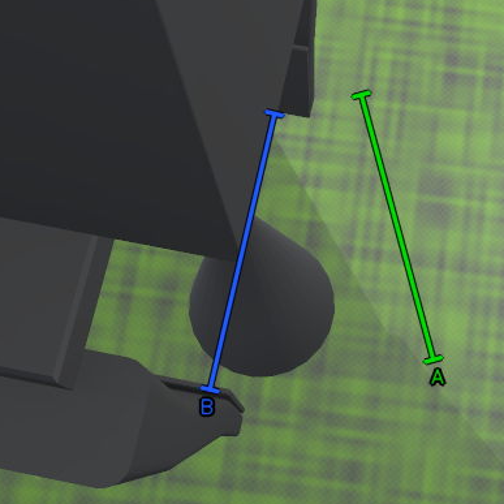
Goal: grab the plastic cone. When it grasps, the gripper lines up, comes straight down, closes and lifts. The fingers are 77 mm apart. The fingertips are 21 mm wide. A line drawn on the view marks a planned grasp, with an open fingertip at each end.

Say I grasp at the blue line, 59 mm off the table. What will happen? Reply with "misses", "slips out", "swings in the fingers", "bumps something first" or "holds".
holds
